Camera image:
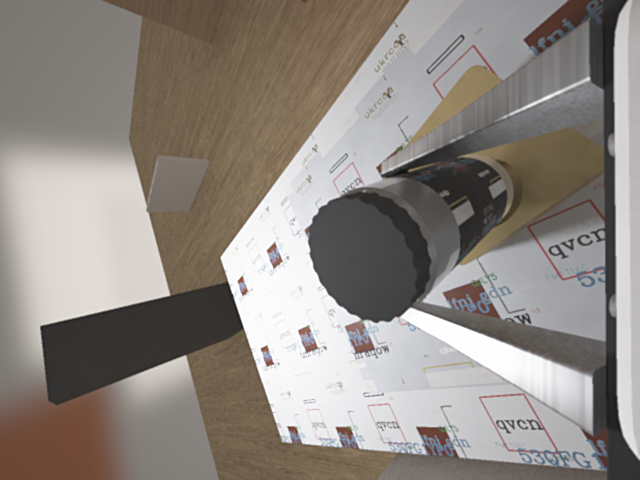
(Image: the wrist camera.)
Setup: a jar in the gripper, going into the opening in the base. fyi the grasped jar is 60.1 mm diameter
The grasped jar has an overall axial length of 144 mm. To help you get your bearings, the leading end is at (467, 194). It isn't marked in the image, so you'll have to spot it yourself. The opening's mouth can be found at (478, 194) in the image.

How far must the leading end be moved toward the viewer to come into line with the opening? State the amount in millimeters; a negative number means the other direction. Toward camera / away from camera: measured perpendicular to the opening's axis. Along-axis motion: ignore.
-0.5

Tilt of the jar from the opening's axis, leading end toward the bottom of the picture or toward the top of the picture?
up

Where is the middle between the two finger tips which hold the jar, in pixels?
(385, 235)

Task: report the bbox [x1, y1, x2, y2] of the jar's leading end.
[431, 156, 510, 228]

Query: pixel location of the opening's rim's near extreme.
(522, 195)

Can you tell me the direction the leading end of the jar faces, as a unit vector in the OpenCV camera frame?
[0.70, -0.32, 0.64]

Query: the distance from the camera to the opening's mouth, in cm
26.7 cm

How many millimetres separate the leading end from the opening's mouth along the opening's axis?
Hard to tell at this size: about 17 to 45 mm. A closer look would help.

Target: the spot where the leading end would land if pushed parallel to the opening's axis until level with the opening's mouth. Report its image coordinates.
(478, 194)

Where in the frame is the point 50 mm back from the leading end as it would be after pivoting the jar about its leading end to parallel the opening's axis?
(441, 194)
